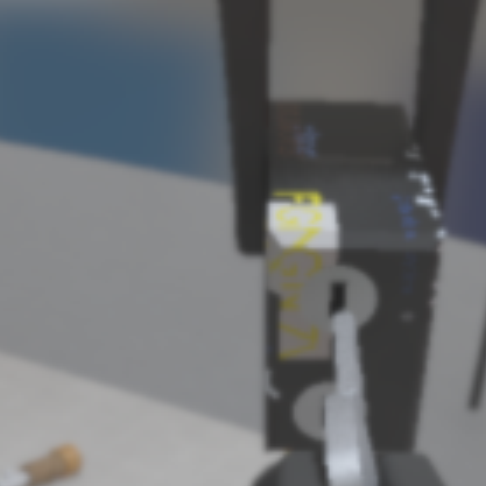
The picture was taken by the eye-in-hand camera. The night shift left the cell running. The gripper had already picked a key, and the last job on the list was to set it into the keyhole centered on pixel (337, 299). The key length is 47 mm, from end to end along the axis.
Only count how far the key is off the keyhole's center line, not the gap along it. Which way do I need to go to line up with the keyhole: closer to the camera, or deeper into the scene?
Deeper into the scene.
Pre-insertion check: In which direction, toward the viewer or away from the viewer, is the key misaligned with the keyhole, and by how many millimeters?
Toward the viewer, 10.7 mm
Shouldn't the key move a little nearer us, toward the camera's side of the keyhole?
No
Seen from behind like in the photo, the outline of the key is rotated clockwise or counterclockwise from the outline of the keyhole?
counterclockwise
